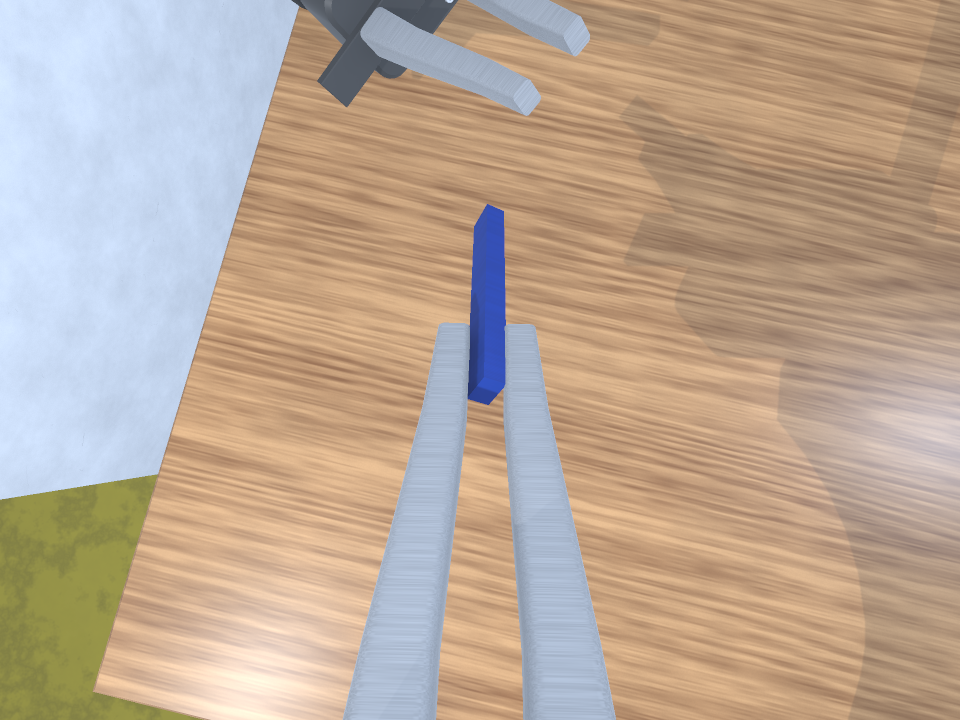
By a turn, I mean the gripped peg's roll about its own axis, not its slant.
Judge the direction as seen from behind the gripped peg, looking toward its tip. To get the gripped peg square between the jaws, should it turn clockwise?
No
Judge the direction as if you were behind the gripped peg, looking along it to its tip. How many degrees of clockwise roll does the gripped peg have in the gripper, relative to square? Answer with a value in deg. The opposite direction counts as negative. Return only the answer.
25.7
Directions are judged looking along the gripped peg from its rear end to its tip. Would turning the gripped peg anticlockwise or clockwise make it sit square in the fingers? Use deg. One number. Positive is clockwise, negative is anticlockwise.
-25.7
